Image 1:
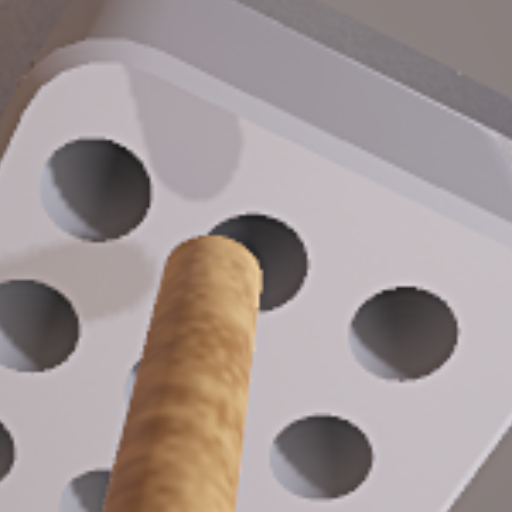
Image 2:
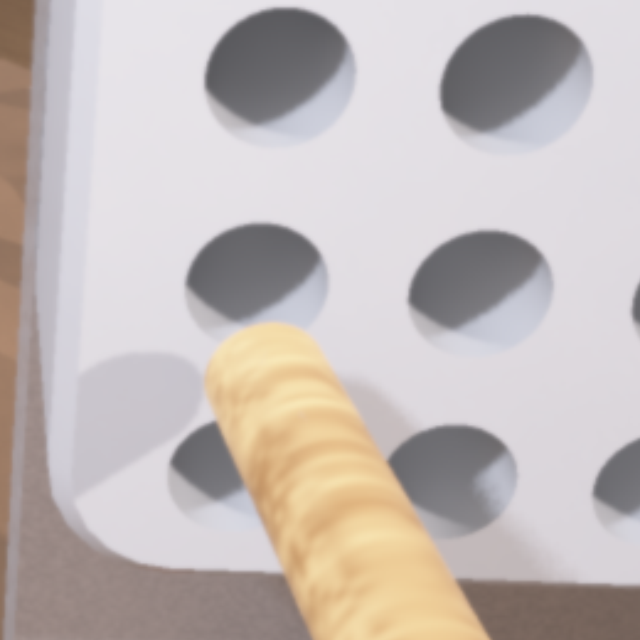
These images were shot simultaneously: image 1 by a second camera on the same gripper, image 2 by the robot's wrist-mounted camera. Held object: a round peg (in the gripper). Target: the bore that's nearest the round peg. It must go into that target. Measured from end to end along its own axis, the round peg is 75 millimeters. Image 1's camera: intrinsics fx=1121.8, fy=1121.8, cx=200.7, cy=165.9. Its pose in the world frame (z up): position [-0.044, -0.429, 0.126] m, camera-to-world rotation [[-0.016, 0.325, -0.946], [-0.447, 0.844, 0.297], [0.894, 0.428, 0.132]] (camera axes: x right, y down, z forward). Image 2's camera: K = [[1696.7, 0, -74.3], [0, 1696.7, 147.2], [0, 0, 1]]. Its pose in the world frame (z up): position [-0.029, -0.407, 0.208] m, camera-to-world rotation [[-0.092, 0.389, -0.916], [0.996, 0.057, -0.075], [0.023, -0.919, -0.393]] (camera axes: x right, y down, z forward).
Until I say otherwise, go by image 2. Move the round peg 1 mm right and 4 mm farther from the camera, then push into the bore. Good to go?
No. That move goes the wrong way. Swing the round peg's back end 6 degrees left and 3 degrees closer to the camera, pivoting on its tip. Move the round peg 1 mm right and 4 mm closer to the camera. Then push it straight in.
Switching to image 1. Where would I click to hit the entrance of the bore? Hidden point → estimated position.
(252, 264)
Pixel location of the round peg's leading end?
(213, 270)
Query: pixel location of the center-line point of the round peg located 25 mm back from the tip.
(178, 458)
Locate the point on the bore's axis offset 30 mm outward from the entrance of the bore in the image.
(251, 455)
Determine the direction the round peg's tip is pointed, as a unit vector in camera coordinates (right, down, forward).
[0.11, -0.46, 0.88]
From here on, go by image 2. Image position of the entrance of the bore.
(256, 287)
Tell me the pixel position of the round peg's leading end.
(260, 368)
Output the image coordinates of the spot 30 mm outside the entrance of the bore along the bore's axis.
(334, 525)
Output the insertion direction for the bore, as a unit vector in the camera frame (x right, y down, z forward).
[0.03, -0.39, 0.92]
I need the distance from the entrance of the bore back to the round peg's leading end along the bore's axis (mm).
5 mm
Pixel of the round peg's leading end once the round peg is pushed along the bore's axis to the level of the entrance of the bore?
(250, 334)
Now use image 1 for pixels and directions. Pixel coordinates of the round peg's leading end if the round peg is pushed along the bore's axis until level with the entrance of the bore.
(215, 246)
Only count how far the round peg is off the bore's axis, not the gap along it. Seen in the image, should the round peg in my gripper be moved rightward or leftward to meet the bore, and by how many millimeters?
Rightward, 4 mm
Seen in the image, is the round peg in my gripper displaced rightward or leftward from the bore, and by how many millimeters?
Leftward, 4 mm
